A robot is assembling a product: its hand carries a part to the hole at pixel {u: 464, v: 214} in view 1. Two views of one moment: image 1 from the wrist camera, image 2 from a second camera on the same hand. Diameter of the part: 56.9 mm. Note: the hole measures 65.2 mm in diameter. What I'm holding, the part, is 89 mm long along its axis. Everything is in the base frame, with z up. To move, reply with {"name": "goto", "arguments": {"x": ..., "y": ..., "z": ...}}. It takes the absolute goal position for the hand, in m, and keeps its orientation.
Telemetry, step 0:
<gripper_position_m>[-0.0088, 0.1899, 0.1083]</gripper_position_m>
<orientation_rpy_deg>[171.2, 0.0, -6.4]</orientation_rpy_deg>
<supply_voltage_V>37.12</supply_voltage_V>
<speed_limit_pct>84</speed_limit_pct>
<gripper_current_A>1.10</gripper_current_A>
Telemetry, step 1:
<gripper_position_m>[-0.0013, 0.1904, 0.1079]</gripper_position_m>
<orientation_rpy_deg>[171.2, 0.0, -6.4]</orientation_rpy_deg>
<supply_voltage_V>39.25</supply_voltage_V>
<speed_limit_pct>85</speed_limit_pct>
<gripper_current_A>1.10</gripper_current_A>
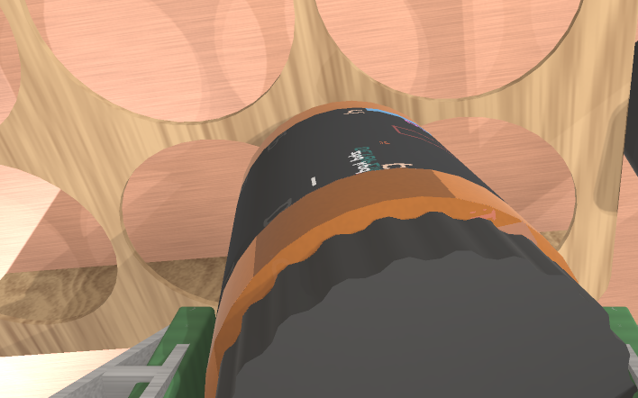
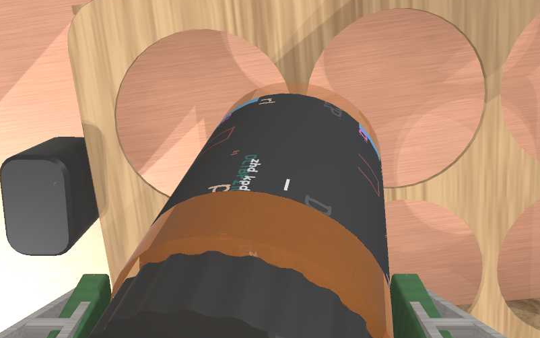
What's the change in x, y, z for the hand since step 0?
[0.0075, 0.0005, -0.0004]
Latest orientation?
[171.2, 0.0, -6.4]
